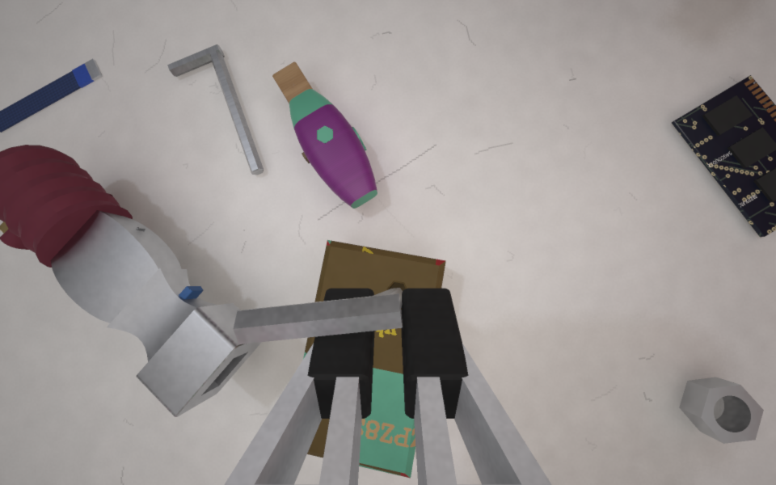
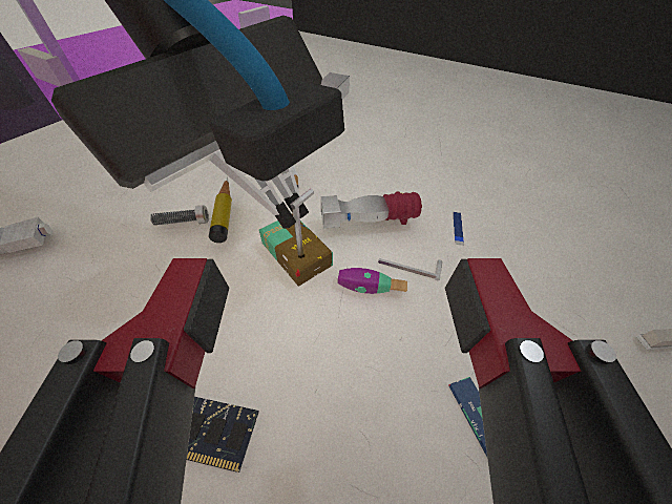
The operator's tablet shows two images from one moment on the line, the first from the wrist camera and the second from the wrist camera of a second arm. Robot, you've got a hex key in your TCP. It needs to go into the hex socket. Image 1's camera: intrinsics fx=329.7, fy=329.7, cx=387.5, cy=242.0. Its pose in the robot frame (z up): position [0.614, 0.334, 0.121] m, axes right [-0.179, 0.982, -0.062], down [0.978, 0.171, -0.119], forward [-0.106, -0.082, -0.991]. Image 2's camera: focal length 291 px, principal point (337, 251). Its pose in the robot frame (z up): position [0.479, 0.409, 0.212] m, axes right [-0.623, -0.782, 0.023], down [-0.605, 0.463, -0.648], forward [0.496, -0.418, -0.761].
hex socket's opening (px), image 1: (397, 290)
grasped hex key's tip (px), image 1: (396, 295)
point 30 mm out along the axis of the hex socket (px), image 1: (392, 294)
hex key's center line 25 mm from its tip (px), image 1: (392, 299)
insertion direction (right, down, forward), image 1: [0.06, 0.12, 0.99]
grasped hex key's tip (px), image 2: (300, 254)
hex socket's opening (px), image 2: (301, 255)
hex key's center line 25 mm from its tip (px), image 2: (298, 233)
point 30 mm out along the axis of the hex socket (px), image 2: (298, 230)
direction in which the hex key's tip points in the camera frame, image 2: [-0.02, 0.65, 0.76]
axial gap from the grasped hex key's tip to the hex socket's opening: 1.2 mm
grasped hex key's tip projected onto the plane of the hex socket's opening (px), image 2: (300, 254)
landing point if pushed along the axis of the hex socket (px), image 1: (396, 295)
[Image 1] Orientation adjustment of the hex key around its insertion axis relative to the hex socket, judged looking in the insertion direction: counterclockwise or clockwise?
clockwise
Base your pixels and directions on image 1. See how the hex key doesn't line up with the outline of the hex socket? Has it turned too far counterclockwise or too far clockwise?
counterclockwise
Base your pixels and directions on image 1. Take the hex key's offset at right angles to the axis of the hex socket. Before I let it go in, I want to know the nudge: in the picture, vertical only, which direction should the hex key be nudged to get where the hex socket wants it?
Up
